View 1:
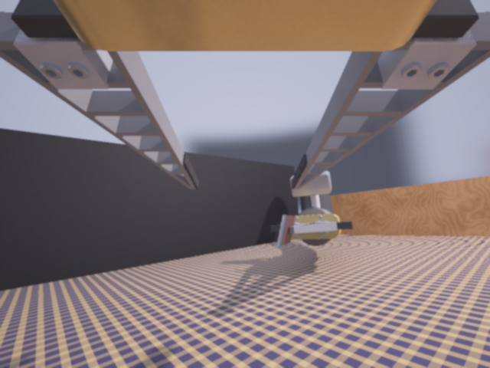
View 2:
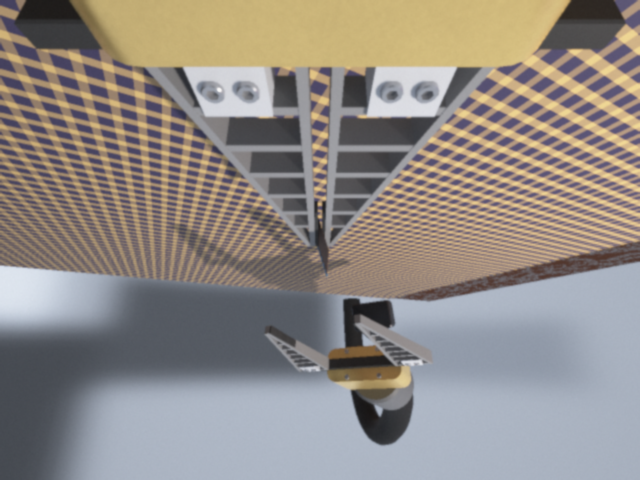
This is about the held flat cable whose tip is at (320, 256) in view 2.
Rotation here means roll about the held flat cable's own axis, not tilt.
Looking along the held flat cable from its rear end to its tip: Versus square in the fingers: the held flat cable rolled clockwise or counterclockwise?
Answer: counterclockwise

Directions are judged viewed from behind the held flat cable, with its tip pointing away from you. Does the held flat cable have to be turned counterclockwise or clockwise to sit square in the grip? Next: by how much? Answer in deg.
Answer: clockwise, 16°

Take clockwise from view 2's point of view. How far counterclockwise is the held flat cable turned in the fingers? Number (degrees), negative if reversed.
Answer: 16

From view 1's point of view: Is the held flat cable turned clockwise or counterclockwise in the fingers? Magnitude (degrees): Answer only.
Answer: clockwise, 16°
